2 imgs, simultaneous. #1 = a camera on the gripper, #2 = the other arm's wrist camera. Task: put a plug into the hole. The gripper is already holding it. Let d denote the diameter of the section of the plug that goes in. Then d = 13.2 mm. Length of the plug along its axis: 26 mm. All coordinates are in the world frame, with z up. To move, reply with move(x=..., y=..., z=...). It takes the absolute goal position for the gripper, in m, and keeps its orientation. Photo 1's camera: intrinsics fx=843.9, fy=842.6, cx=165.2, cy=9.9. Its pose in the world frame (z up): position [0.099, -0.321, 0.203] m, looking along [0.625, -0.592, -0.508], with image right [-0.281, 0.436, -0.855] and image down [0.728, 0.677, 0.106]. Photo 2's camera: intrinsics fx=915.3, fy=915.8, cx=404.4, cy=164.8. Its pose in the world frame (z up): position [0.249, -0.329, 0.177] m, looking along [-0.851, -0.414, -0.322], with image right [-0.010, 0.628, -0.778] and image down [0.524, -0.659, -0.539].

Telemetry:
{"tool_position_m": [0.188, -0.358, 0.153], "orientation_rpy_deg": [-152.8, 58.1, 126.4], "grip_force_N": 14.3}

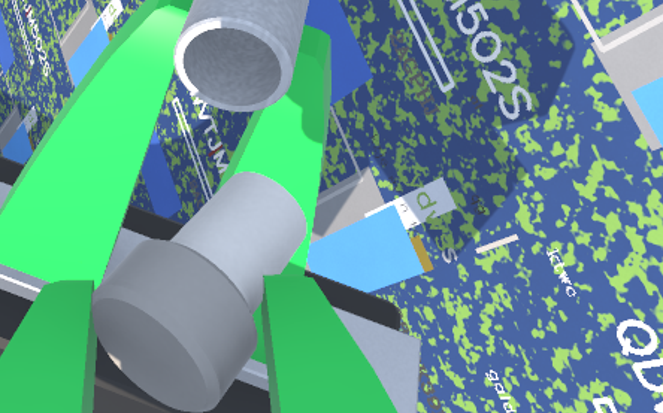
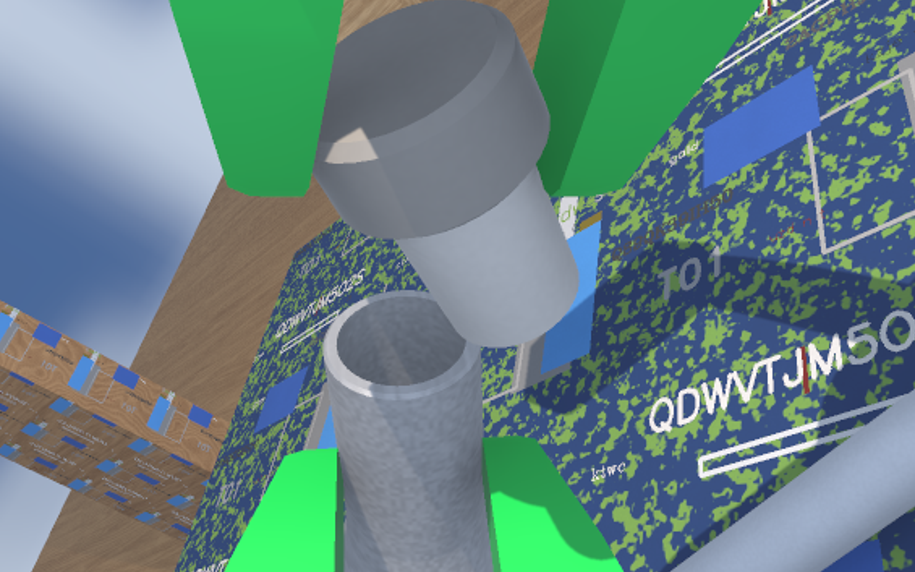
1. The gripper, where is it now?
[0.188, -0.358, 0.153]
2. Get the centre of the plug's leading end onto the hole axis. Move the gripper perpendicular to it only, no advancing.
move(x=0.179, y=-0.365, z=0.161)
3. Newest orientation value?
[-152.8, 58.1, 126.4]
